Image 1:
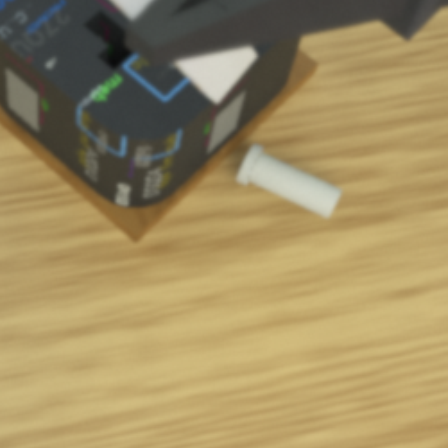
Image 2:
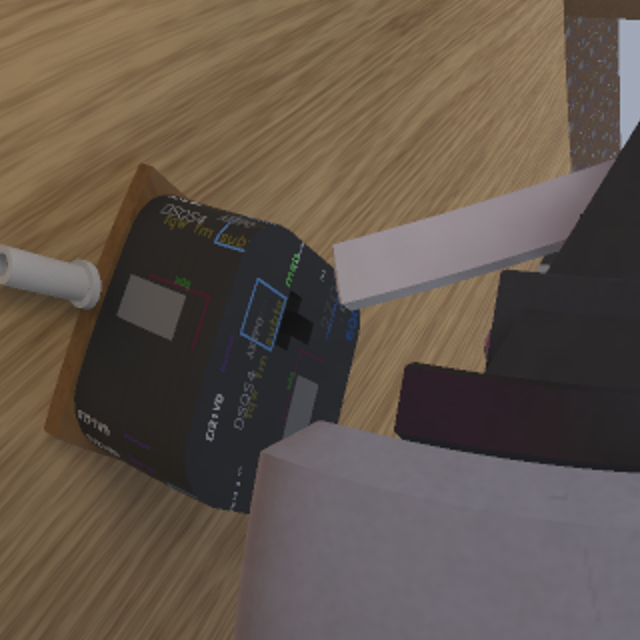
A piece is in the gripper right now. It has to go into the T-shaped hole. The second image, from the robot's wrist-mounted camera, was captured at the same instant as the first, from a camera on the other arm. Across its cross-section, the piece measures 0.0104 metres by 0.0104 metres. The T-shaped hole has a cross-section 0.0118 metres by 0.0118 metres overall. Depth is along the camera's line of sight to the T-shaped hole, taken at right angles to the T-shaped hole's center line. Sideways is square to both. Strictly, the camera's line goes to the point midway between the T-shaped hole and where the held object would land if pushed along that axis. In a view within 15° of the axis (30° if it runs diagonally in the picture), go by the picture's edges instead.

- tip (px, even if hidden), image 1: (214, 62)
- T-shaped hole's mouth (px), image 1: (113, 34)
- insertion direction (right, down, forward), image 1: [0.00, 0.43, 0.90]
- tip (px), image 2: (347, 286)
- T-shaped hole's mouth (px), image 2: (297, 326)
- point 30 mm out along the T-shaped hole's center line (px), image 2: (428, 359)
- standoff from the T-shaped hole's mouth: 24.8 mm
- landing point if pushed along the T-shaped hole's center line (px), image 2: (232, 254)
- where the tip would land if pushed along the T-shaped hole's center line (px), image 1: (199, 132)

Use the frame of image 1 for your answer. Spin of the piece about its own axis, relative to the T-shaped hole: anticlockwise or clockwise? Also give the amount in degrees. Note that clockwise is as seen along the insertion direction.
0°

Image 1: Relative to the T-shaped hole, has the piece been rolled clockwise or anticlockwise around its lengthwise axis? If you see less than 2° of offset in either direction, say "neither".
neither

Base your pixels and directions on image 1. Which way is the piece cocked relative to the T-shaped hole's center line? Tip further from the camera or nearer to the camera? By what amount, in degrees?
22° further

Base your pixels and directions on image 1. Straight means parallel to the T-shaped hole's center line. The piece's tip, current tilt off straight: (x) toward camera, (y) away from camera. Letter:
y

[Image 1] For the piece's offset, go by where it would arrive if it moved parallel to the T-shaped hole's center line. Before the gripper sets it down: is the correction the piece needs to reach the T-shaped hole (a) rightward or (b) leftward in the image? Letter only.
b

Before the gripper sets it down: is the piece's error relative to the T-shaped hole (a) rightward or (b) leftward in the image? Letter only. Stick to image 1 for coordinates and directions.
a

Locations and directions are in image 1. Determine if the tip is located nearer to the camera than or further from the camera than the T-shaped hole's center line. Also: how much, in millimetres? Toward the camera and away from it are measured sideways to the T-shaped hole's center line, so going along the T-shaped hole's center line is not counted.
19.4 mm nearer

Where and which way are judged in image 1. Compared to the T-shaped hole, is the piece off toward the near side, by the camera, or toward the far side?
Toward the near side, 19.4 mm.
